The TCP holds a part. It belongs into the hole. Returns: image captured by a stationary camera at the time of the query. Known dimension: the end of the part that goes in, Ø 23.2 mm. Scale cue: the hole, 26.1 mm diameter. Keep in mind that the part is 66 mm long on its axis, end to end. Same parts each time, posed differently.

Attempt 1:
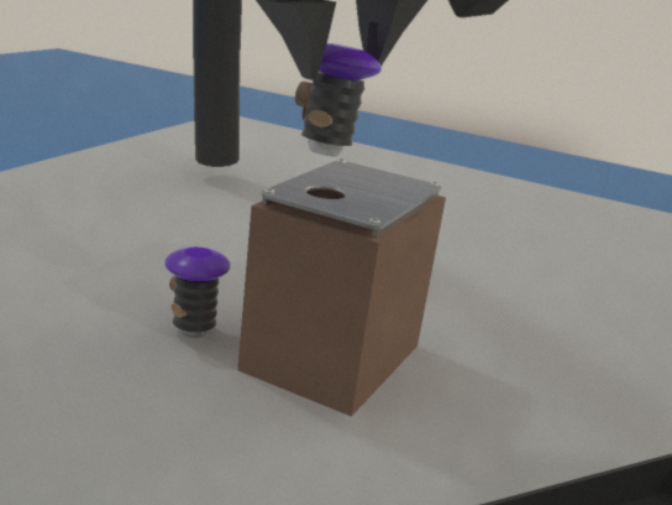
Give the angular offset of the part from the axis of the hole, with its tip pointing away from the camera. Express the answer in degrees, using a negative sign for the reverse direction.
-4
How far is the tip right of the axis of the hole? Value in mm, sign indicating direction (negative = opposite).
-4.4
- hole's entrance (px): [325, 192]
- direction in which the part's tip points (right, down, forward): [-0.19, 0.92, 0.34]

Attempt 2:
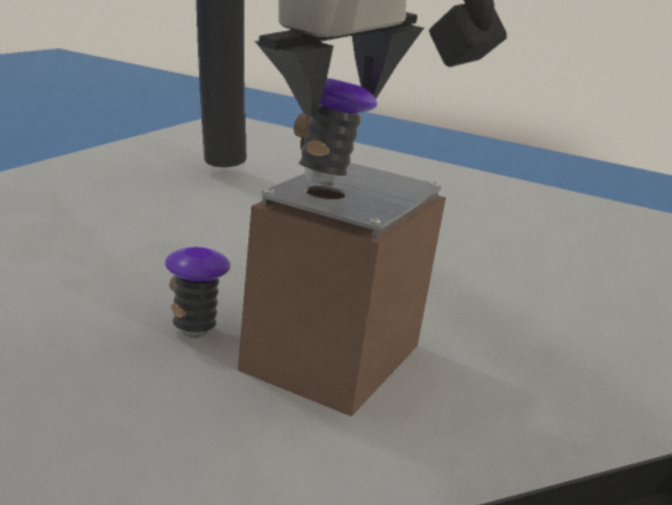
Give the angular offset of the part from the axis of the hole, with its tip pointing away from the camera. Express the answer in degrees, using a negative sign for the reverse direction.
-8
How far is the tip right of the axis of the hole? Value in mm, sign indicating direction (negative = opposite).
-5.0
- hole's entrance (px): [325, 192]
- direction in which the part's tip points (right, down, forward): [-0.23, 0.93, 0.28]

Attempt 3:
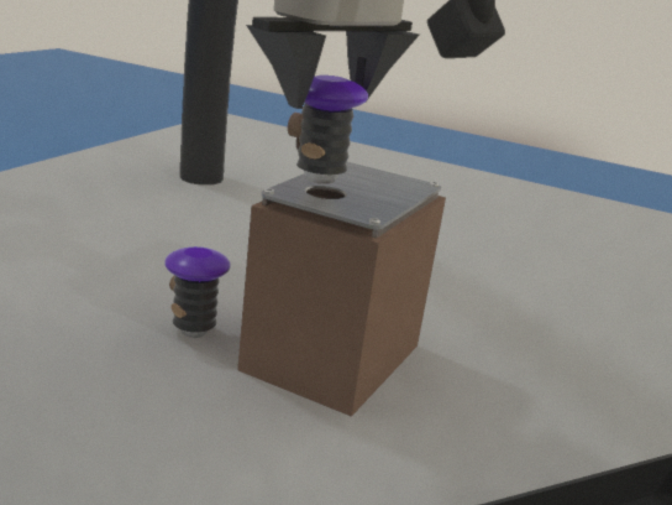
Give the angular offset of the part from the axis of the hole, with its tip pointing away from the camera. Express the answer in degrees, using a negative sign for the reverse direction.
1
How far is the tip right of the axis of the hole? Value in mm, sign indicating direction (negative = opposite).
-4.6
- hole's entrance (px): [325, 192]
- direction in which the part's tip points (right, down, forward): [-0.09, 0.91, 0.41]

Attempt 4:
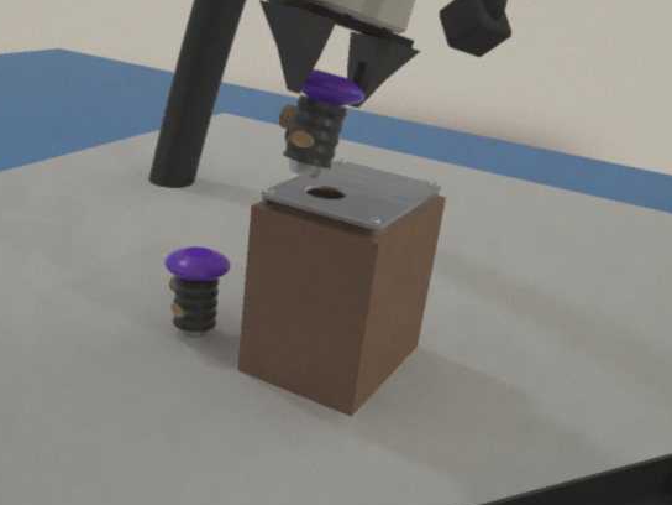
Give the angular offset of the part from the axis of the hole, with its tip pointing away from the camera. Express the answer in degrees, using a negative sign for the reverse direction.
-9
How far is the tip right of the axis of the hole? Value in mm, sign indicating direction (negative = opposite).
-16.0
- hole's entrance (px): [325, 192]
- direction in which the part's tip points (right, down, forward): [-0.27, 0.93, 0.26]
